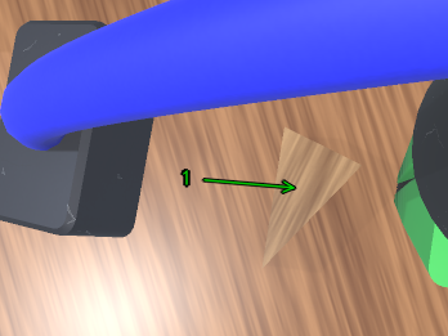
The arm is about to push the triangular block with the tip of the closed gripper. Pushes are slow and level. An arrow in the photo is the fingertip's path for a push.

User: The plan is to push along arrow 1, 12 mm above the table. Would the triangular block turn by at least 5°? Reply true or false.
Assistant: false

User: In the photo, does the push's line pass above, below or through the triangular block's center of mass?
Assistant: Through it

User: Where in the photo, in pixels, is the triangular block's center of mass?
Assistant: [301, 188]

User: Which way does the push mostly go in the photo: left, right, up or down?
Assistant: right

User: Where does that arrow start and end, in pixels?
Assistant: From [204, 180] to [293, 187]
